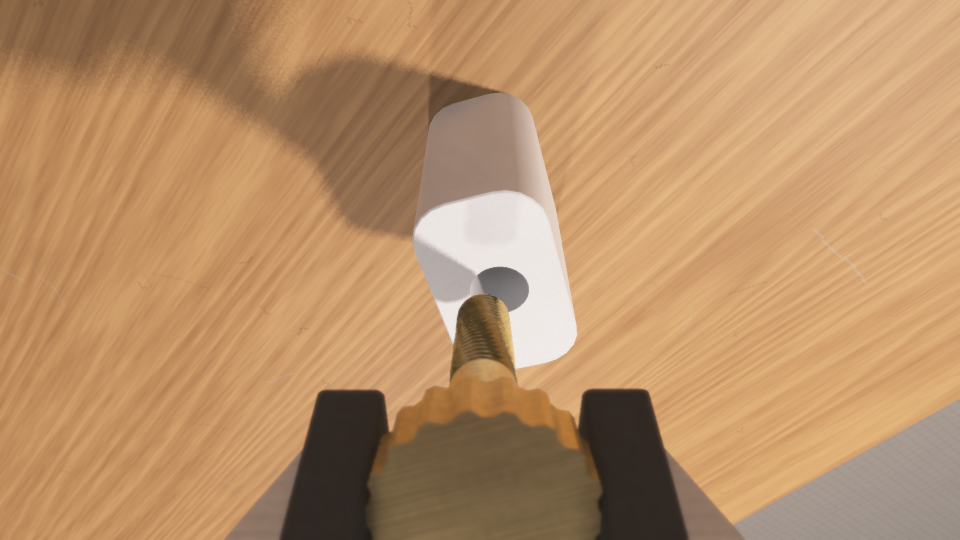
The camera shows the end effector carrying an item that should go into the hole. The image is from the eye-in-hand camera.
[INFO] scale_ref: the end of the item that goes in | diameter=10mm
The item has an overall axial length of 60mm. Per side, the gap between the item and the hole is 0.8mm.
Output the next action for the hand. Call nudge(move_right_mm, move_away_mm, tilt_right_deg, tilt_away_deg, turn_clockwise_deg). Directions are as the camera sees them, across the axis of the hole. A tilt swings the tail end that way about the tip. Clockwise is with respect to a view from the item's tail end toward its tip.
nudge(3.2, -0.2, 0, 21, 0)
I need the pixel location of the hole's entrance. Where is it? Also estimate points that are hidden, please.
(499, 290)
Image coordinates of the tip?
(483, 318)
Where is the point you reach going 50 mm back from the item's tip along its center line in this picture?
(483, 465)
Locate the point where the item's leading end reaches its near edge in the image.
(482, 293)
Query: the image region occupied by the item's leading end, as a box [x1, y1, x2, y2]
[457, 293, 508, 342]
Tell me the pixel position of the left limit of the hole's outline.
(470, 291)
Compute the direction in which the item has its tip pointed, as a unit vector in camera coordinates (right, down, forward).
[0.00, -0.26, 0.96]
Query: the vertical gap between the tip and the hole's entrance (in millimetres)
8.0 mm
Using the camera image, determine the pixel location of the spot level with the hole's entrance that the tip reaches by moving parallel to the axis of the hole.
(483, 291)
